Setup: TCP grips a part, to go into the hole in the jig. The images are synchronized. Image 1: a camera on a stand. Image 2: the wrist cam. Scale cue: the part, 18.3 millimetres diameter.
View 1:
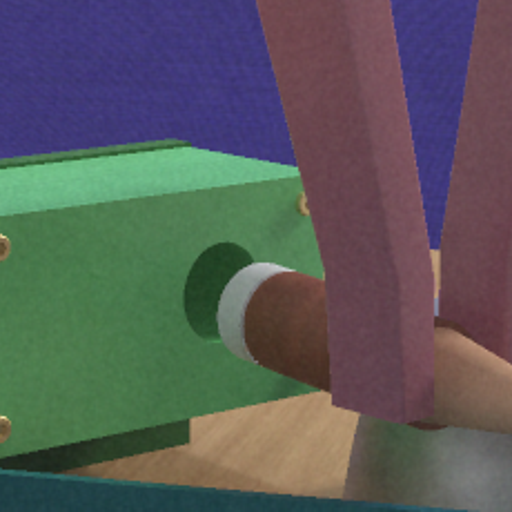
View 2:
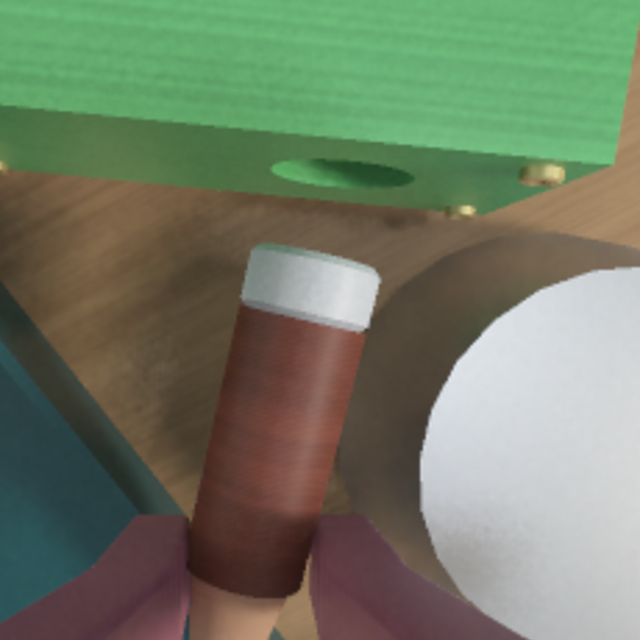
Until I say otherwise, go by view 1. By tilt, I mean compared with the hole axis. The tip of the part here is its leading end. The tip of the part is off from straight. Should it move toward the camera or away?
toward

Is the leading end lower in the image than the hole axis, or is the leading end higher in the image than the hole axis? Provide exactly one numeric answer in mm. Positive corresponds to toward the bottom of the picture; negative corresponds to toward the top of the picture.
+1.6

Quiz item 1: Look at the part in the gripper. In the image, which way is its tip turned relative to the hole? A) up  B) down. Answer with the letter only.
A

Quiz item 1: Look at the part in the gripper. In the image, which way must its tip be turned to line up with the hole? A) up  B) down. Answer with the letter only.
B

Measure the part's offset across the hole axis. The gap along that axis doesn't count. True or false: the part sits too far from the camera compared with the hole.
False
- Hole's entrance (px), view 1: (222, 292)
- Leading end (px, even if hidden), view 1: (255, 310)
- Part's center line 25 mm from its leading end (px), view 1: (345, 342)
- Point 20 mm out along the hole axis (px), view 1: (300, 313)
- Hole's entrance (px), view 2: (341, 175)
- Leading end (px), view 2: (317, 257)
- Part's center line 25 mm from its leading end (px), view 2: (276, 430)
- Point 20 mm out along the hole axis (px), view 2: (325, 325)
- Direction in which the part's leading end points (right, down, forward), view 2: [0.22, -0.96, -0.19]
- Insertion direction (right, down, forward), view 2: [0.09, -0.98, -0.19]
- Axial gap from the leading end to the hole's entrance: 10.9 mm
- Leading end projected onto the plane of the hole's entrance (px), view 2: (326, 175)
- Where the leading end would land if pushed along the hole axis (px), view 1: (213, 299)

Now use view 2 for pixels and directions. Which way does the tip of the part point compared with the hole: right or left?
Right

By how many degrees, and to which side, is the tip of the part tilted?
8° to the right
